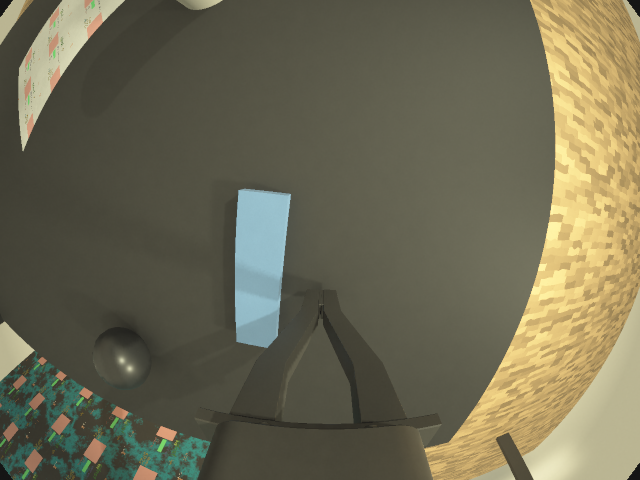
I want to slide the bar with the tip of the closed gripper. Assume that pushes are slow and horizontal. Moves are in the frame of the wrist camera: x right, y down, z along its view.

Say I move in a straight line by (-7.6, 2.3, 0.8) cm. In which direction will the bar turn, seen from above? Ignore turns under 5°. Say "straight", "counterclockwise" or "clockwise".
clockwise

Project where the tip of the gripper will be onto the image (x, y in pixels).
(228, 318)

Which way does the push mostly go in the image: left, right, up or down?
left

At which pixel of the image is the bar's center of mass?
(258, 276)
